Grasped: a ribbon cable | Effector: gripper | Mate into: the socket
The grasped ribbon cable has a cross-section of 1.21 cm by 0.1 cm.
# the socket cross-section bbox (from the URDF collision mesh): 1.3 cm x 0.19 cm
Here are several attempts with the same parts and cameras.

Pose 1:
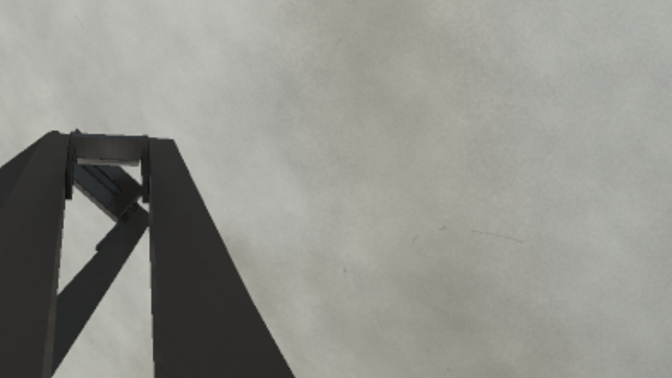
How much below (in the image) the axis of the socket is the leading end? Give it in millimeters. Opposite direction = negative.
-0.3

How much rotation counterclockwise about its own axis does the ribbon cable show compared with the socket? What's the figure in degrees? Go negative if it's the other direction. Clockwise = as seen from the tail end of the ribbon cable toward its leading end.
39.3

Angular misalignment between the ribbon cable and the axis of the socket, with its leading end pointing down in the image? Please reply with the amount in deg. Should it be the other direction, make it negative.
0.0
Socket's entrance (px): (97, 173)

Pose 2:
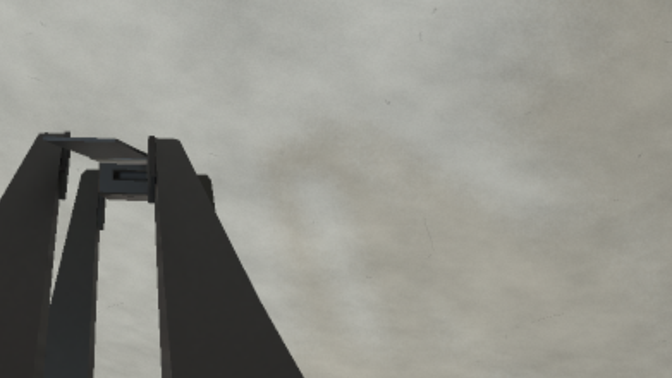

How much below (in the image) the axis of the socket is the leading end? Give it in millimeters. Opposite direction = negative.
-0.2

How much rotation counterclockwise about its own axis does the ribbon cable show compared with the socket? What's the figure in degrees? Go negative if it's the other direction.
0.2

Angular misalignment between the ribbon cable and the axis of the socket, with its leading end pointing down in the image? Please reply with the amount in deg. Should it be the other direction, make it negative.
-0.8
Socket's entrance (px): (142, 175)

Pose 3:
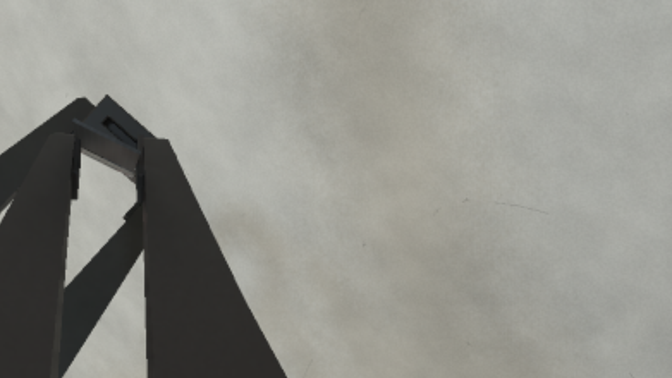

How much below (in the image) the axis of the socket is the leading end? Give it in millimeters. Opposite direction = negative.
6.4

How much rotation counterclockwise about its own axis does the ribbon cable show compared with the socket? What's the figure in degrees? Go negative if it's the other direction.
15.1

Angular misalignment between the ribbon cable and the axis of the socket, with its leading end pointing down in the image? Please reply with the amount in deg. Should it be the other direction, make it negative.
0.8
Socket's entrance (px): (128, 139)

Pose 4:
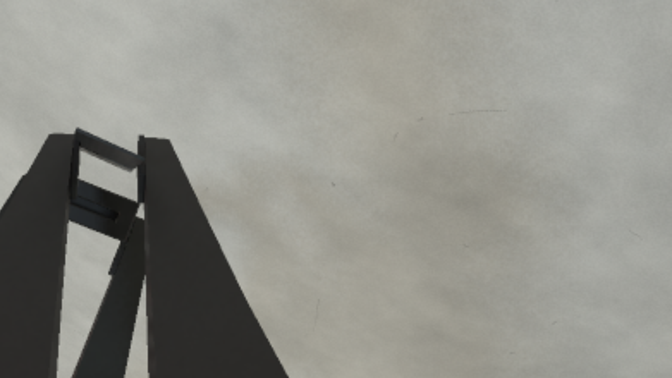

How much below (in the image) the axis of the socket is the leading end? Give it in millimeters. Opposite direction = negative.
-9.4

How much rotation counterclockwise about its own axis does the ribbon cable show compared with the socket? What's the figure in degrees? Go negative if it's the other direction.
-2.4

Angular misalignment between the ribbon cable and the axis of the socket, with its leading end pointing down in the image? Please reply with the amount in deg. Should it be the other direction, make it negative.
0.1
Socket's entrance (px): (88, 205)

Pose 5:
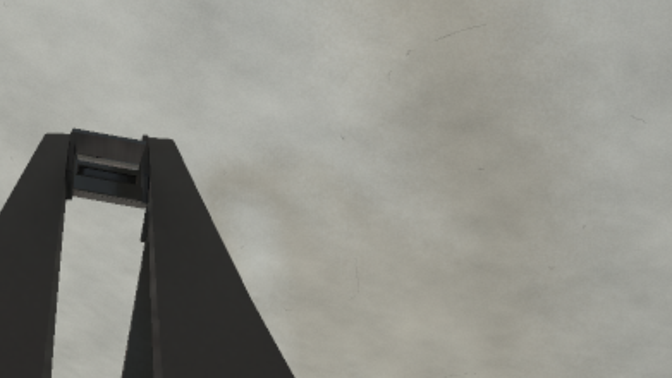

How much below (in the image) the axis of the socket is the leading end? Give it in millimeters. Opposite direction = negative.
-0.4

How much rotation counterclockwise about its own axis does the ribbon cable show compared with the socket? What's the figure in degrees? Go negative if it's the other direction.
0.0

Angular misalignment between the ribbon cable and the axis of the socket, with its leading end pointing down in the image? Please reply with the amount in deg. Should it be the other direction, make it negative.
0.0
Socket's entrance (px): (107, 174)

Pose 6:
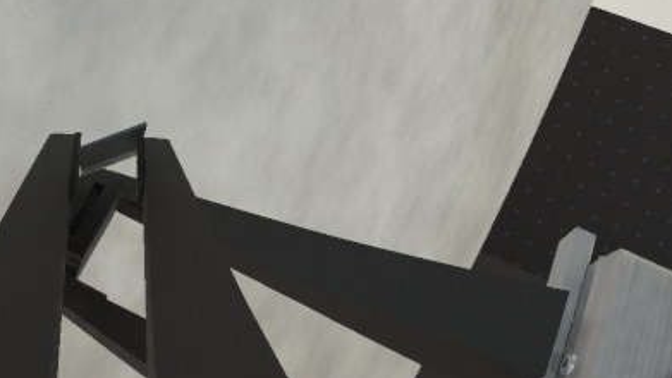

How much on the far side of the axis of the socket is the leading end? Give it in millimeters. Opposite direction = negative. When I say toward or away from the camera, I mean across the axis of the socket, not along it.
8.6

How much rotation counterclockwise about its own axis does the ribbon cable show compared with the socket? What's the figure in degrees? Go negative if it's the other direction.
-39.7

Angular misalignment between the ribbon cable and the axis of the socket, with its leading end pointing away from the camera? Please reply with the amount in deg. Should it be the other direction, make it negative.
18.6
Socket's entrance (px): (85, 208)

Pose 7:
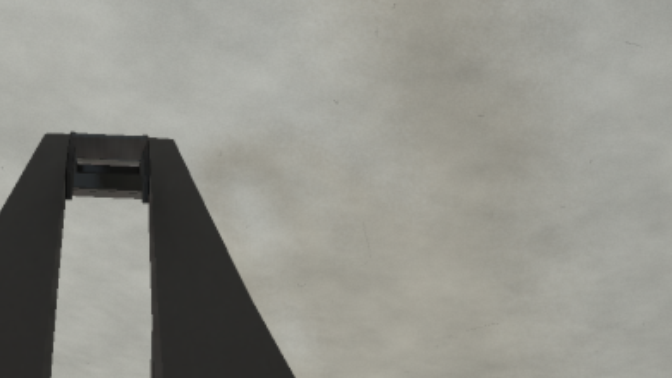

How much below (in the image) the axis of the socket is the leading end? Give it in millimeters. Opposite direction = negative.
0.0

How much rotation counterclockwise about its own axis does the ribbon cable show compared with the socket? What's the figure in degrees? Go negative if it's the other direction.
0.0

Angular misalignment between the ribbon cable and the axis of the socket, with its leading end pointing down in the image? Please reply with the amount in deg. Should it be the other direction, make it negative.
0.0
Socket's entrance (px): (108, 168)

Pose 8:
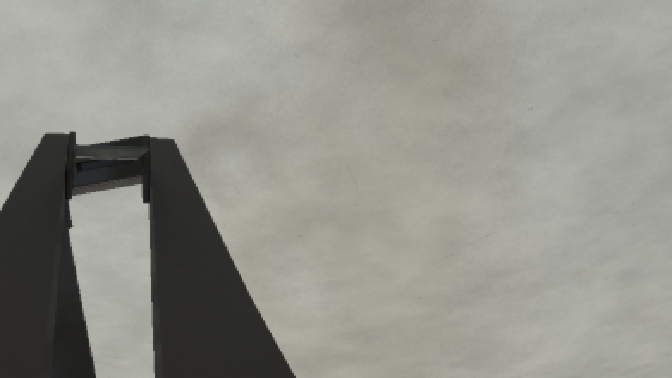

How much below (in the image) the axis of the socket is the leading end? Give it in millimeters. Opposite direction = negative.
1.7

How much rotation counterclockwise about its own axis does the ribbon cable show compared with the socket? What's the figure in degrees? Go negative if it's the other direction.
-11.8

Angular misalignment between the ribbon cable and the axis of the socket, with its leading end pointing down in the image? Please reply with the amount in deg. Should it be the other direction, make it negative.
-4.4
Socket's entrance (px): (105, 161)
